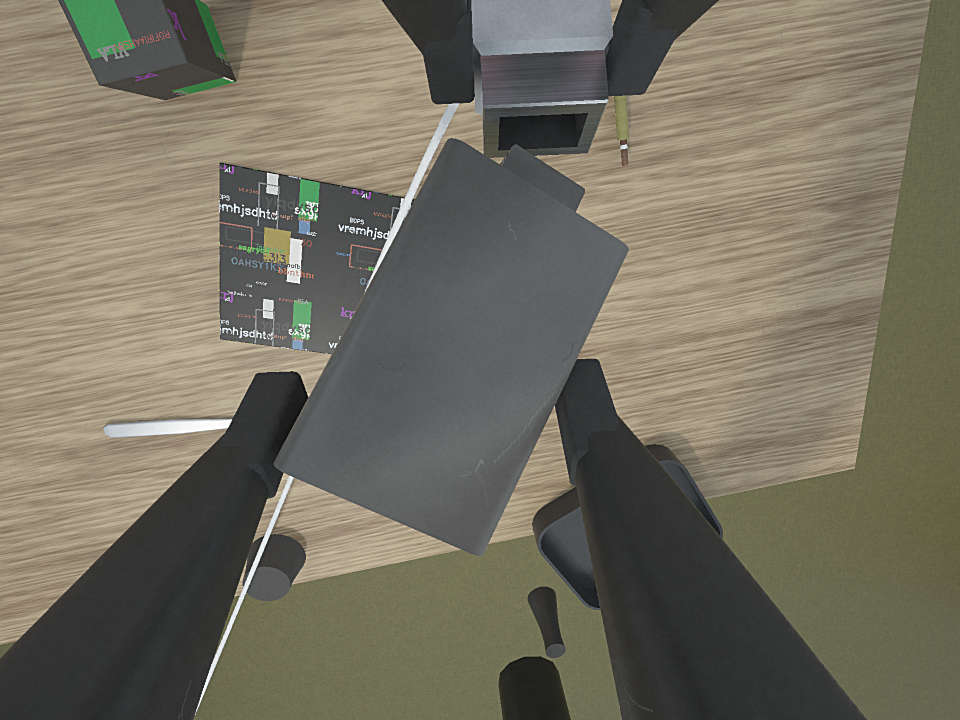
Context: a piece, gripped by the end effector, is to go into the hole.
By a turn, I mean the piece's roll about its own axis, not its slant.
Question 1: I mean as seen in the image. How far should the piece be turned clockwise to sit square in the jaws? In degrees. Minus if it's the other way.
-16

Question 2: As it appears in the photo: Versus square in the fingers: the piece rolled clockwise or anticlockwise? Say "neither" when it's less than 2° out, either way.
clockwise
